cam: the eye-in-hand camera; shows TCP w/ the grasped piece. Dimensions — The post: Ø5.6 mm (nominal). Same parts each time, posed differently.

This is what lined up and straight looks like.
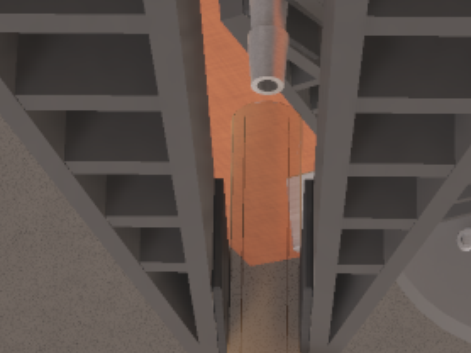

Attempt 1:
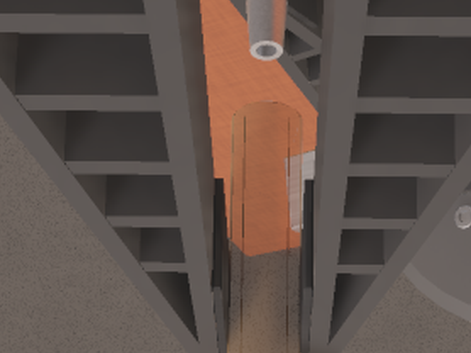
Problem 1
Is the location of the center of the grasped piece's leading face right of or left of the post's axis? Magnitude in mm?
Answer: right, 0.1 mm

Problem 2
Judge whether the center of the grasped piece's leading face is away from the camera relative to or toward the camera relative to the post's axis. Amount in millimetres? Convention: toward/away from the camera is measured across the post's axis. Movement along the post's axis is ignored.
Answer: 0.0 mm

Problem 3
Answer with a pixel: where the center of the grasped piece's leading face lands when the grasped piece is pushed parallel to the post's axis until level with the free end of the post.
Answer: [267, 50]

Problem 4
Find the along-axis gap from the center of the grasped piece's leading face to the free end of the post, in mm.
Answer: 9.9 mm

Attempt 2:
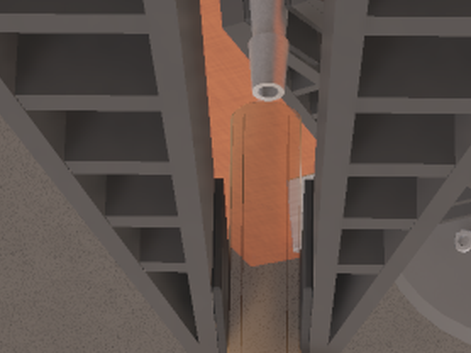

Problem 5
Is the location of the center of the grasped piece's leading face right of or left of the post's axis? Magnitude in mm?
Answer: left, 0.2 mm

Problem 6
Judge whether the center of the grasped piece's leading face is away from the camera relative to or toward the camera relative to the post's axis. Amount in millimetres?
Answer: toward, 4.0 mm

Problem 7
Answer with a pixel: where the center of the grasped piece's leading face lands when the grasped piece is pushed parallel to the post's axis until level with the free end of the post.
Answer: [266, 75]

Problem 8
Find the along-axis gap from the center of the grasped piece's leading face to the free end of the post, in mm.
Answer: 6.3 mm

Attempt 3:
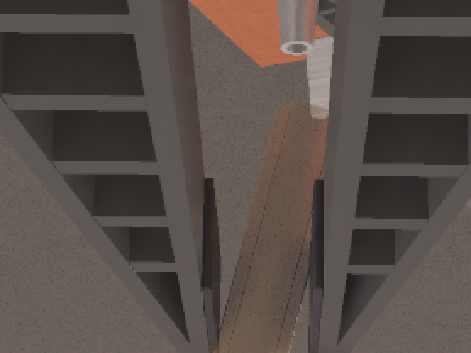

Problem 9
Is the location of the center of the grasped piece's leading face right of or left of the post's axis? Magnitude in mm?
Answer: right, 1.9 mm

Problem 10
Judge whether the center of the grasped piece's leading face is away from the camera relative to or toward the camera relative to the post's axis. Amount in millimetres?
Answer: toward, 2.8 mm

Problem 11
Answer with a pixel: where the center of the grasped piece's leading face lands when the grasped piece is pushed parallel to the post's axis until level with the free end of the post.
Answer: [311, 39]

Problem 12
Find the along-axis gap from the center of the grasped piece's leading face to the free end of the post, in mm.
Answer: 10.7 mm

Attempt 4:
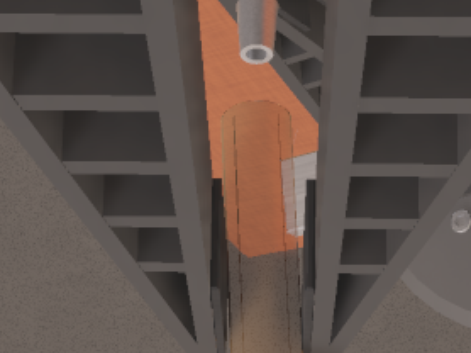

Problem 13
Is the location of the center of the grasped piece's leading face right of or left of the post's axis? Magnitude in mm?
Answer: 0.0 mm

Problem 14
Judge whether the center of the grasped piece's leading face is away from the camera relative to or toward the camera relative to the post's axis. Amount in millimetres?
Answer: away, 1.4 mm

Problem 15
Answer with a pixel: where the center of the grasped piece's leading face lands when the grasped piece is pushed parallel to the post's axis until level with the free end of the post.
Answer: [256, 60]

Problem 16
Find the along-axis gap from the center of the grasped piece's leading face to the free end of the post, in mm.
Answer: 8.3 mm

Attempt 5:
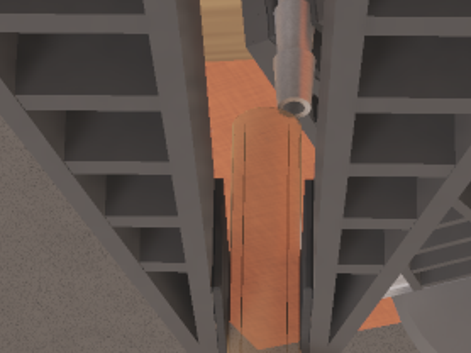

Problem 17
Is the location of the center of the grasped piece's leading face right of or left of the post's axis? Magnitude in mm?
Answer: left, 3.5 mm

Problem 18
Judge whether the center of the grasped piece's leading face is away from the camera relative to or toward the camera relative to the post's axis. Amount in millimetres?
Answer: away, 3.9 mm

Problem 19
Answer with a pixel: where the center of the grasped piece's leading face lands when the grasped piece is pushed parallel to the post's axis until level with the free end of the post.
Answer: [267, 125]

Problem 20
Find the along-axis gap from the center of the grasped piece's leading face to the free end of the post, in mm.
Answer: 0.2 mm

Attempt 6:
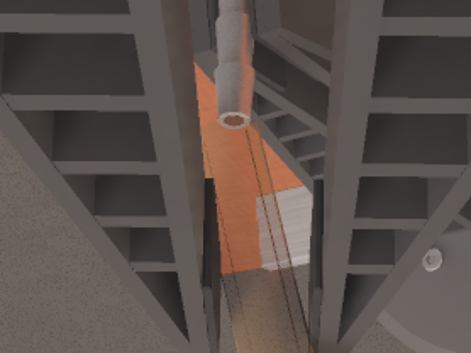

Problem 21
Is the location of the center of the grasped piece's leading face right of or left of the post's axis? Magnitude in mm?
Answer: left, 1.0 mm

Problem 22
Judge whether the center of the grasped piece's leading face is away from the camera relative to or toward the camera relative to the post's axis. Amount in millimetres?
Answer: toward, 0.9 mm

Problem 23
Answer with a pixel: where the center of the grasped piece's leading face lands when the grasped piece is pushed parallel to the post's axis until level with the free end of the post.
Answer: [226, 116]

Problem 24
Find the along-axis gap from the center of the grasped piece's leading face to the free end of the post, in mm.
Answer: 3.1 mm

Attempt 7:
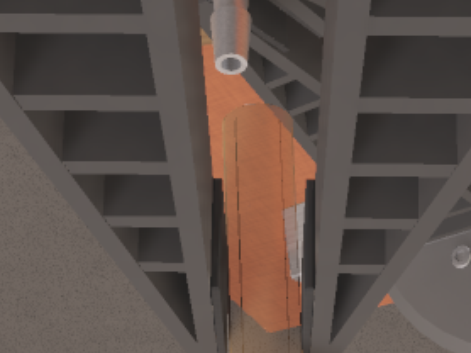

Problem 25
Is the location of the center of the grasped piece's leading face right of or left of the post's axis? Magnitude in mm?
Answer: right, 3.4 mm

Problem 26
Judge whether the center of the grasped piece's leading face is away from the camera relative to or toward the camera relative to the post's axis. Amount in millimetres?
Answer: toward, 1.0 mm

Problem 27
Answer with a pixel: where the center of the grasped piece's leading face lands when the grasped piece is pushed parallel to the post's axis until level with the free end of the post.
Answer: [256, 59]

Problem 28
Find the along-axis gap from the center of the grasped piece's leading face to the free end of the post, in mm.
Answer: 9.6 mm
